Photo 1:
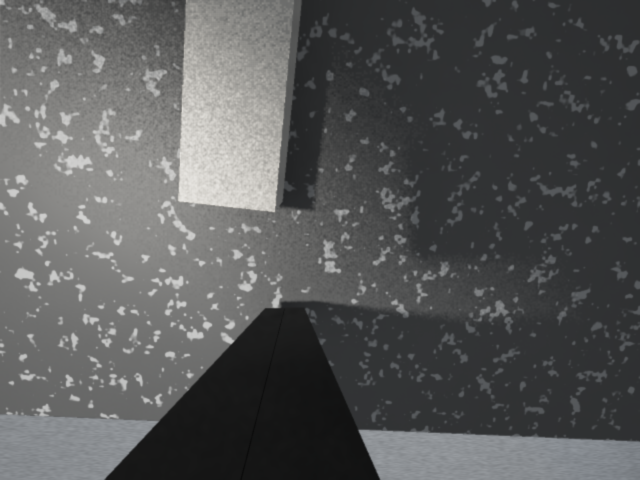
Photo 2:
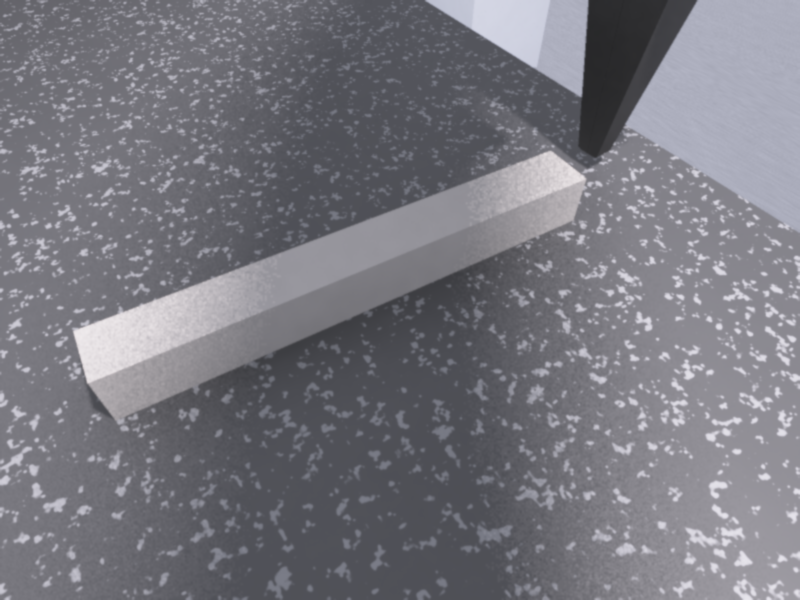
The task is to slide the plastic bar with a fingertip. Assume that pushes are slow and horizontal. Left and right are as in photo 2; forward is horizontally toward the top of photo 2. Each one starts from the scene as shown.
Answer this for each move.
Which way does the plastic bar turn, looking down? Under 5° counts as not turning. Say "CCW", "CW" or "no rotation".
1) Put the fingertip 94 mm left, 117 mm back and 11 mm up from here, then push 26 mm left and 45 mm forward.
CCW
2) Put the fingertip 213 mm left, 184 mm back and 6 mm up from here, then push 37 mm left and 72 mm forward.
CW
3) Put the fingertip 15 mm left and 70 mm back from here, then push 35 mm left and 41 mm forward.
CCW
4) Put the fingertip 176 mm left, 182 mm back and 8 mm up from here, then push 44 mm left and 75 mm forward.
CW
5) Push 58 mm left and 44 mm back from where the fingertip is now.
no rotation
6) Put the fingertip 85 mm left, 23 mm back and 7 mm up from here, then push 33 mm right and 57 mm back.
CW
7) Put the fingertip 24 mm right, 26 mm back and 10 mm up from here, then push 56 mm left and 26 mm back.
no rotation
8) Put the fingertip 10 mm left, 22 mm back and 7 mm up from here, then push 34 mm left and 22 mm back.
no rotation
